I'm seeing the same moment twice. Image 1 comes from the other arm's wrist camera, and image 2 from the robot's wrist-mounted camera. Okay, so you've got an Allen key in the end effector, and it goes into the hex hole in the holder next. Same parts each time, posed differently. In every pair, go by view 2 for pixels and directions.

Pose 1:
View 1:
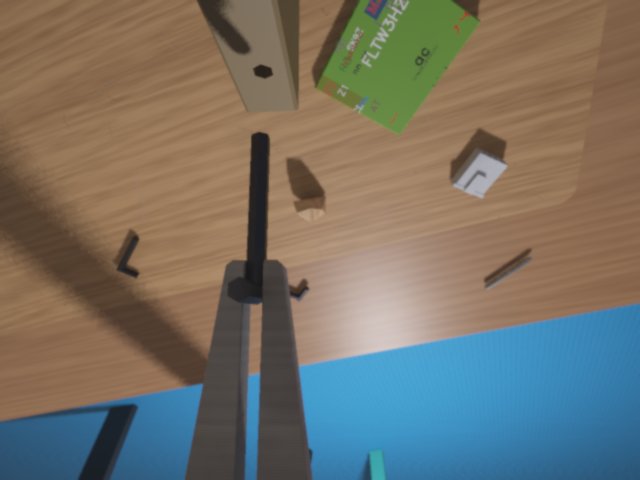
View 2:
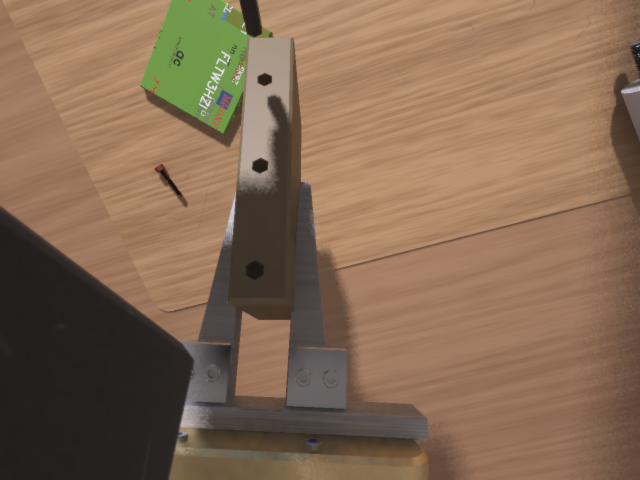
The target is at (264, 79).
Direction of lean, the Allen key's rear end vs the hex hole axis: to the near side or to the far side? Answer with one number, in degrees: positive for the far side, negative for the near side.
0.0
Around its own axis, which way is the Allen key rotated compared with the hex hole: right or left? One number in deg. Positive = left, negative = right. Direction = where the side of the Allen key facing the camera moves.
0.0
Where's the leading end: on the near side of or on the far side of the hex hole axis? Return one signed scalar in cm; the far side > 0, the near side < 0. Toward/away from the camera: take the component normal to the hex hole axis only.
0.00
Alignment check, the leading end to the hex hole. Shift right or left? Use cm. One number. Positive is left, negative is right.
0.00
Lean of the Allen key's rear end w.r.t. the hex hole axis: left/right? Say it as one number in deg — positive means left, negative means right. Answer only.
0.0
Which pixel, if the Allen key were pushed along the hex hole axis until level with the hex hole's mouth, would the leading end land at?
(264, 79)
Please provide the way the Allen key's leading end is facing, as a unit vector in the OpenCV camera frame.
[0.00, 0.31, 0.95]
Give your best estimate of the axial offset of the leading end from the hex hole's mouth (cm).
1.70 cm

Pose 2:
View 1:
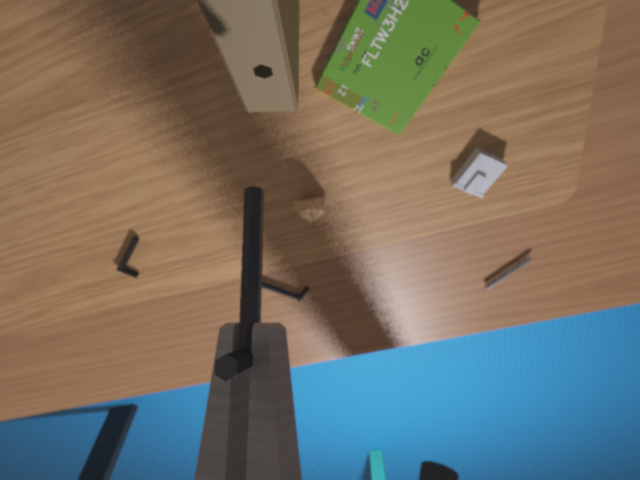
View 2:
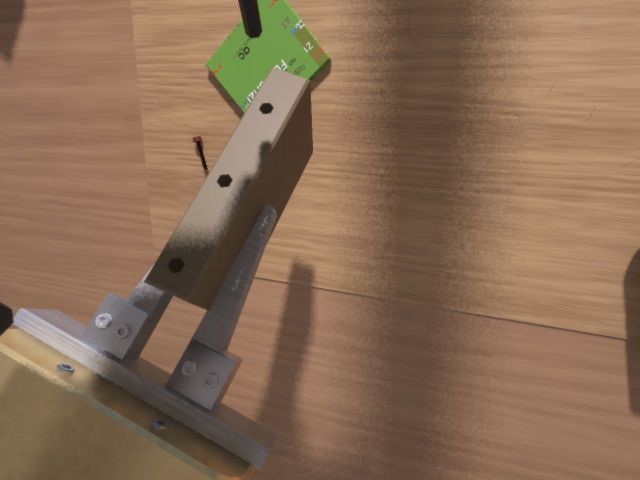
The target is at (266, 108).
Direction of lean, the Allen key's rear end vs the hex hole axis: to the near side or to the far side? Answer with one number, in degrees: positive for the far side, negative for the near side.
0.9
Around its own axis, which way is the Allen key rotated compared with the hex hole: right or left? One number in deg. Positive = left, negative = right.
-3.7
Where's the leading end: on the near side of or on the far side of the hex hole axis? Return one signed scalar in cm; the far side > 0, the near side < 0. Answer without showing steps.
-0.04
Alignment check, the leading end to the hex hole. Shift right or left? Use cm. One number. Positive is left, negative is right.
0.11
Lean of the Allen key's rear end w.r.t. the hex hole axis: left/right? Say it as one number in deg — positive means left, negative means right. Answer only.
-0.7
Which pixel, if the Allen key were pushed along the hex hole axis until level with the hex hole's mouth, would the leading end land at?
(269, 108)
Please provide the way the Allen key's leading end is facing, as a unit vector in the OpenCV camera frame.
[0.00, 0.33, 0.94]
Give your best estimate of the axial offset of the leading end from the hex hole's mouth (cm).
3.00 cm

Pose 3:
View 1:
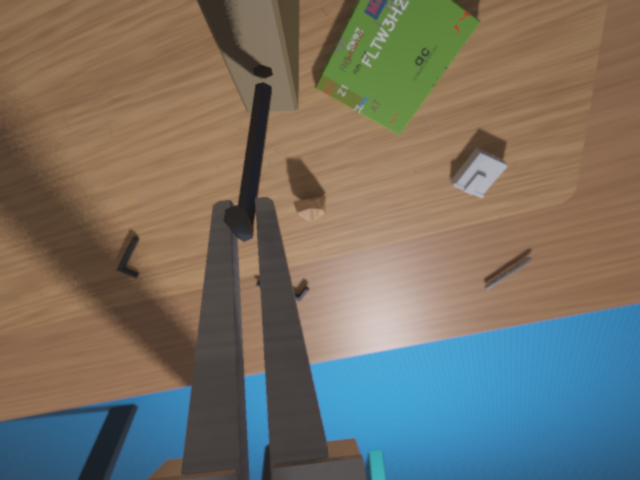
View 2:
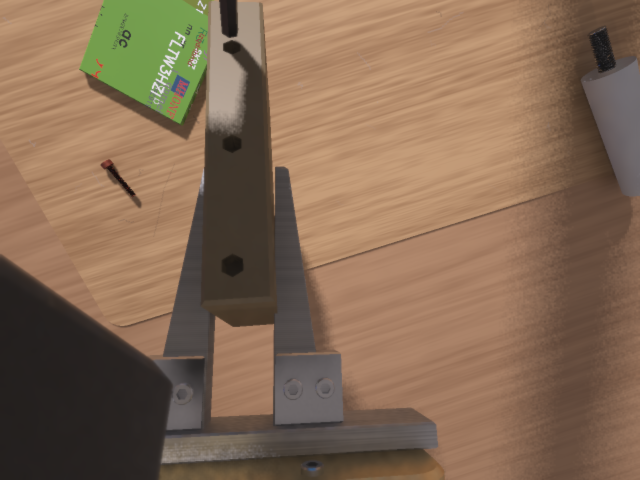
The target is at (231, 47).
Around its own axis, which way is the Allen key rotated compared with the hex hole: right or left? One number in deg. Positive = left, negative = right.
7.6
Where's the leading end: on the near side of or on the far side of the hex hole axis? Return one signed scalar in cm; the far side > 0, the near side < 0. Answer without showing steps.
0.17
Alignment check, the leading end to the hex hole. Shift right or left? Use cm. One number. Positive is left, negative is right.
0.02
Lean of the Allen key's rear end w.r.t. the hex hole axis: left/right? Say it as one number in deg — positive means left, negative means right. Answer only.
-5.8
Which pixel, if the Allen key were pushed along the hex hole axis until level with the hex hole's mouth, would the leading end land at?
(231, 42)
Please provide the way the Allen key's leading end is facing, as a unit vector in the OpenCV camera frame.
[-0.19, 0.34, 0.92]
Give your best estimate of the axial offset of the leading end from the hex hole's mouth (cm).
0.30 cm

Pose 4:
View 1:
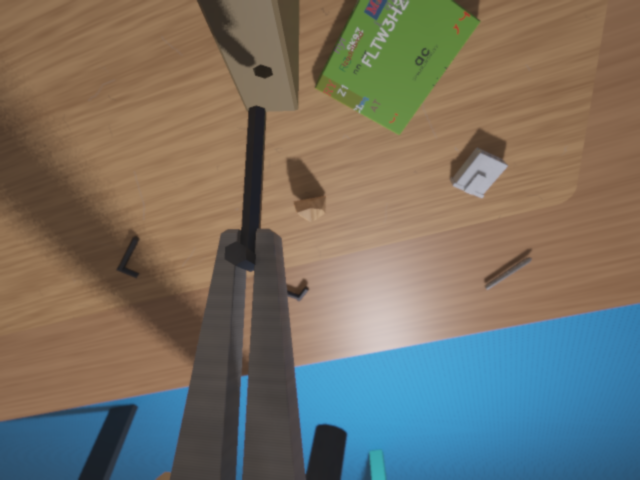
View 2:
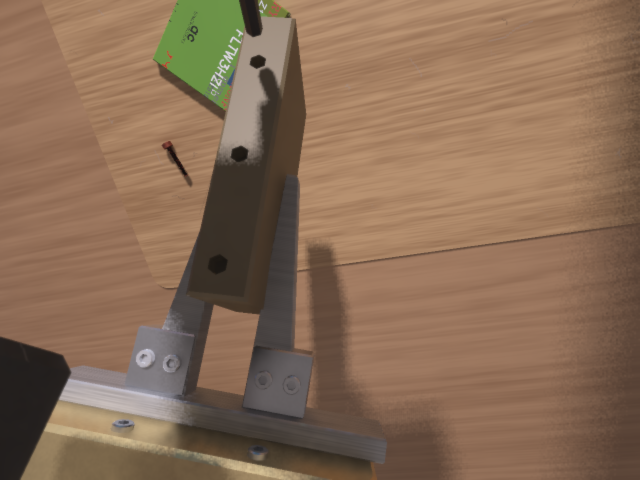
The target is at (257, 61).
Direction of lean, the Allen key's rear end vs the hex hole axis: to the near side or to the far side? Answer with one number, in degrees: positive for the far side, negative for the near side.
1.3
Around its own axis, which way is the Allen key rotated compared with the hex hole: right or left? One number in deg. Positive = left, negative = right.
2.8
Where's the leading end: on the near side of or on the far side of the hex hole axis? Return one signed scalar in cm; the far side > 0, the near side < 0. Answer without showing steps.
0.02
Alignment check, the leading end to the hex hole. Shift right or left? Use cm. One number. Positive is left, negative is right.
0.13
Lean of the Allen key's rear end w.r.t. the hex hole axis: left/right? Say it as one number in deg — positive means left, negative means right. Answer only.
-2.1
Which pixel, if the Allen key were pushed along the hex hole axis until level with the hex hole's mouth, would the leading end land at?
(261, 60)
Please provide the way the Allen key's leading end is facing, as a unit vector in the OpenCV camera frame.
[0.00, 0.31, 0.95]
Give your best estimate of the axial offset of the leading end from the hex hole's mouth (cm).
0.98 cm

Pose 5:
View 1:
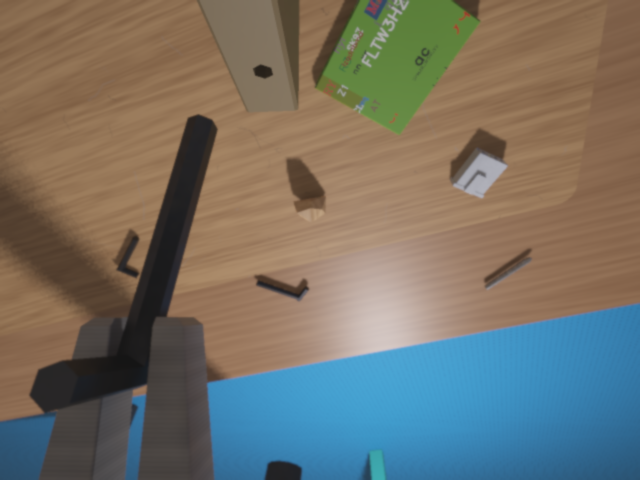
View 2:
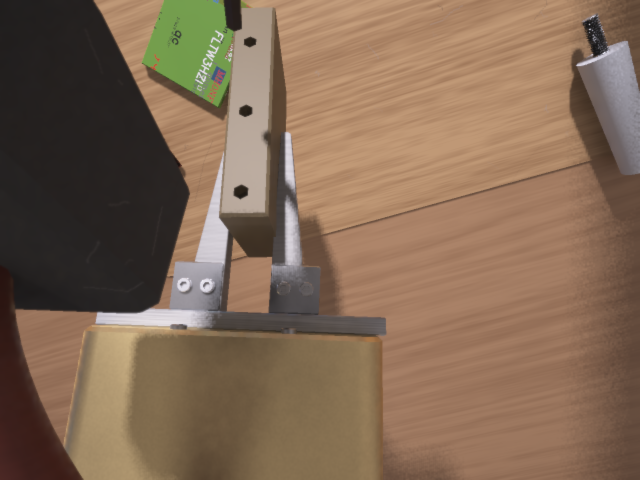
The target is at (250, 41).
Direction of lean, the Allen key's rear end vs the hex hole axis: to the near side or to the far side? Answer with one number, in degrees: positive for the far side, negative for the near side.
-5.6
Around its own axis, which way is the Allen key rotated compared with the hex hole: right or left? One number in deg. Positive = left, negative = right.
0.4
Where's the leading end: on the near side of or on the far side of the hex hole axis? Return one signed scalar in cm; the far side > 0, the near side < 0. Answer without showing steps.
-2.63
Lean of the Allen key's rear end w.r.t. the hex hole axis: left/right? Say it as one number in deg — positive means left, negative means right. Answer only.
-8.3
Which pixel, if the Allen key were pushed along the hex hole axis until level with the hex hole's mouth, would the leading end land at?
(254, 100)
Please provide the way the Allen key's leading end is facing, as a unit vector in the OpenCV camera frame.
[-0.16, 0.25, 0.95]
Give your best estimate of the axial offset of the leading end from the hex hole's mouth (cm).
2.90 cm
